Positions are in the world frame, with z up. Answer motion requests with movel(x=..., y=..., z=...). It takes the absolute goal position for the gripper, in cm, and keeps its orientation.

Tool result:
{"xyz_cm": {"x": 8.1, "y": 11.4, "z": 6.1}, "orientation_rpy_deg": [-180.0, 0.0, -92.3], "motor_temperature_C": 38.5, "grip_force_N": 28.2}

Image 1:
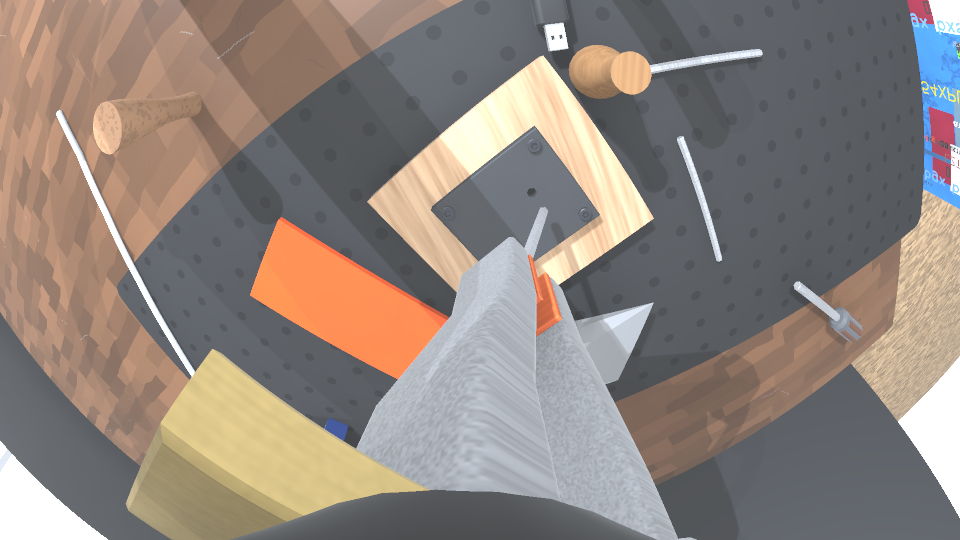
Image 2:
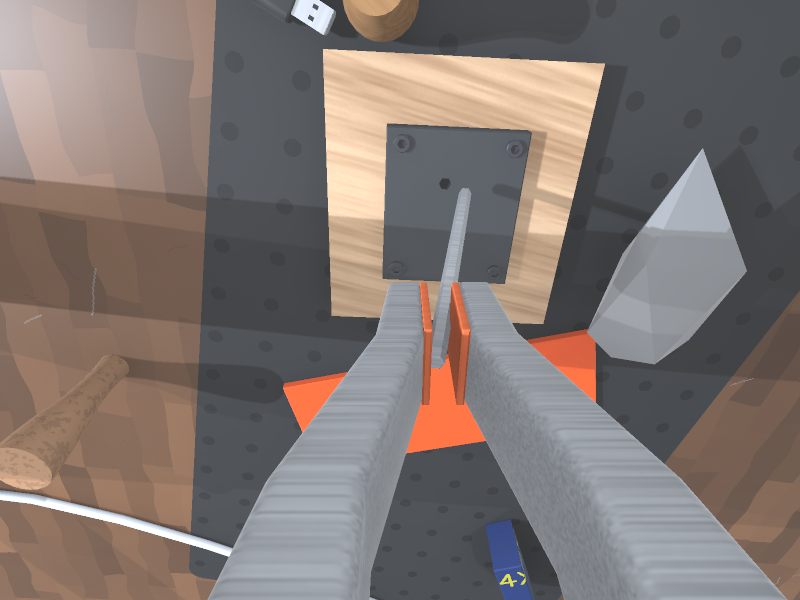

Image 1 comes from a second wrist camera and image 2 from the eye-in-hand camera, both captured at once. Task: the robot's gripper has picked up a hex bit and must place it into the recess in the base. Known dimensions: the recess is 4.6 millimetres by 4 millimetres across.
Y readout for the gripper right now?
11.4 cm
